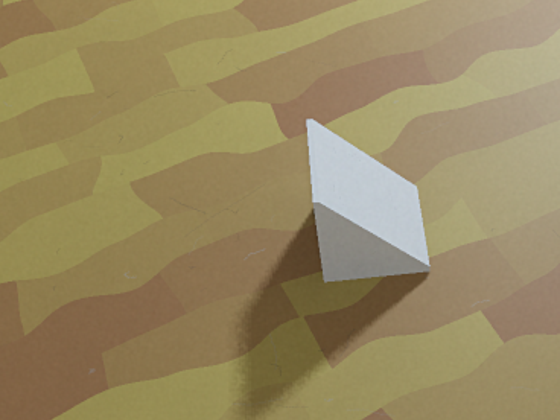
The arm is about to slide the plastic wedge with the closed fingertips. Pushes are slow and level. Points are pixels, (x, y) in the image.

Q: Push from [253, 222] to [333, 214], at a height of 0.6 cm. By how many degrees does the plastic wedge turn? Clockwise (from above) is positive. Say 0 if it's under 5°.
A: 29
